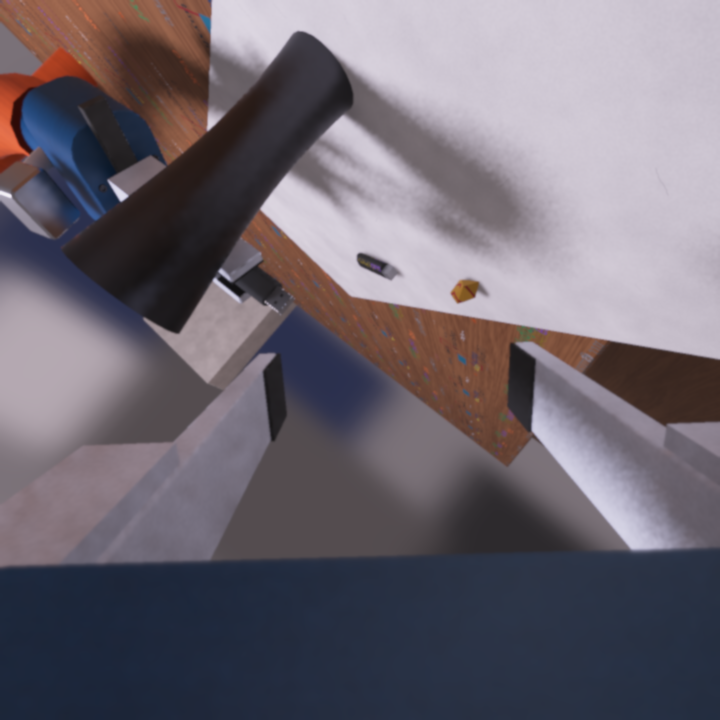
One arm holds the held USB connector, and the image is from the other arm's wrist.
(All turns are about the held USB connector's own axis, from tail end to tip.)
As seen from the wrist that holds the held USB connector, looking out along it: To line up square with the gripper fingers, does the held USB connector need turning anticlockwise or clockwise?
anticlockwise
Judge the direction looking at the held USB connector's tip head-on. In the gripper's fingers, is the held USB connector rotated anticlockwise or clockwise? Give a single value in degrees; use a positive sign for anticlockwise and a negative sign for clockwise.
18
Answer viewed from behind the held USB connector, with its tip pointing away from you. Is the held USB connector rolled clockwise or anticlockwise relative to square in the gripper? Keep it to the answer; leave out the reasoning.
clockwise
